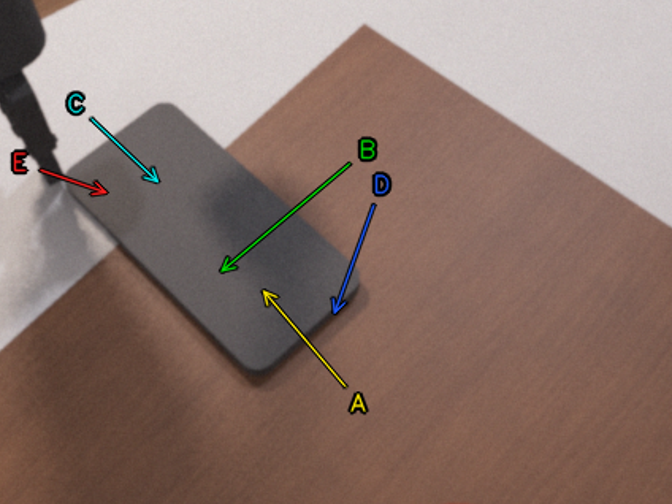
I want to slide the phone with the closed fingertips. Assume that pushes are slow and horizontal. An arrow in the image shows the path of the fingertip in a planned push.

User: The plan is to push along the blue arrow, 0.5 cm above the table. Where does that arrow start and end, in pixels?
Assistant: From (373, 205) to (334, 312)

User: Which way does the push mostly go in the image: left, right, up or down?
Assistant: down

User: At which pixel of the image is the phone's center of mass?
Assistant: (208, 229)

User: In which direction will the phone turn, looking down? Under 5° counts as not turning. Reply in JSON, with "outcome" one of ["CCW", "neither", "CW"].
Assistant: {"outcome": "CW"}
